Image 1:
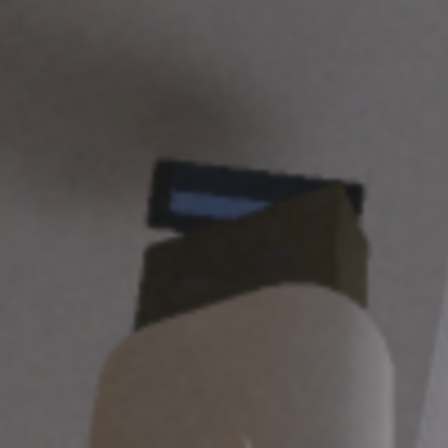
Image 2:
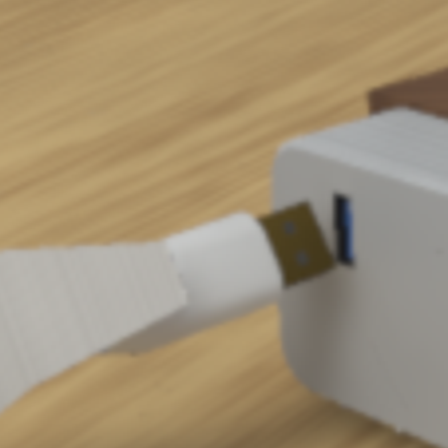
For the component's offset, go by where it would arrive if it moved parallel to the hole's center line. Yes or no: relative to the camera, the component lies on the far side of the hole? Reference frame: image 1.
No

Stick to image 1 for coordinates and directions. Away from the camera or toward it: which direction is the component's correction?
Away from the camera.

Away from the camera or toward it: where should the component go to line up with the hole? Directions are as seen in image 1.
Away from it

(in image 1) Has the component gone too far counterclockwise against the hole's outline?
Yes

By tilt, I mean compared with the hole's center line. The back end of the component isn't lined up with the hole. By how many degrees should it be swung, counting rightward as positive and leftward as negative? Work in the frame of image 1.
+3°

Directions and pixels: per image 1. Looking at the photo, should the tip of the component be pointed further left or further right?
It should be pointed further left.
